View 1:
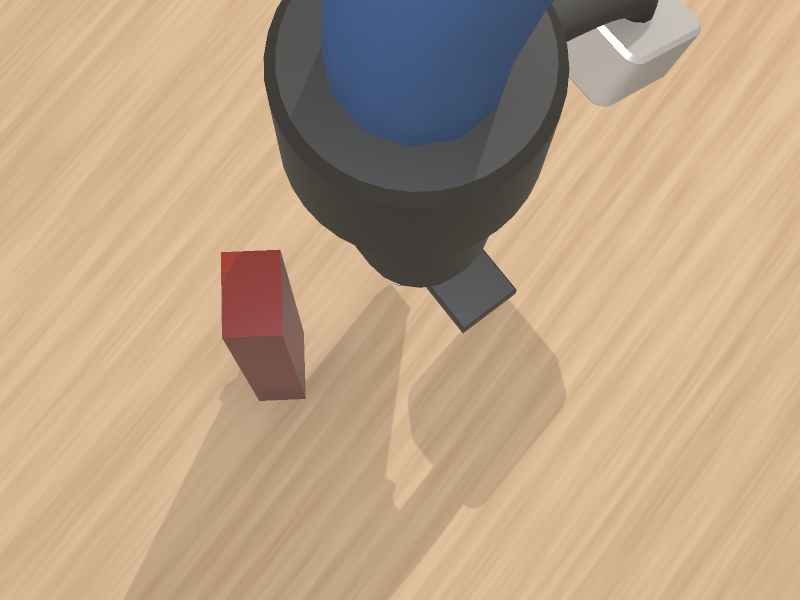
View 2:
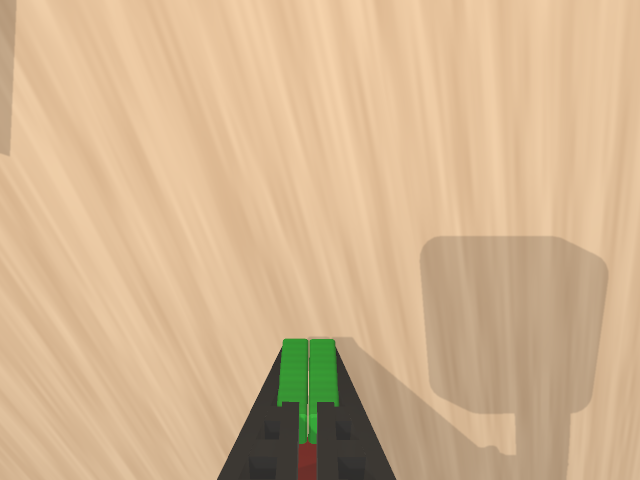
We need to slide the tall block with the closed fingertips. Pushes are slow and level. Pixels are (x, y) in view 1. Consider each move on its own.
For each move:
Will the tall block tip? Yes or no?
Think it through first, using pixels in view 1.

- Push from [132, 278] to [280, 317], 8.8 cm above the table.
Center of mass: [268, 334]
The push is 8.8 cm up, and the edge of the base is 1.0 cm past the center of mass.
Tipping takes table friction over about 0.1, and most tables have more.
Answer: Yes

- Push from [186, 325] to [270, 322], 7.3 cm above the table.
Center of mass: [268, 334]
The push is 7.3 cm up, and the edge of the base is 0.9 cm past the center of mass.
Tipping takes table friction over about 0.1, and most tables have more.
Answer: Yes
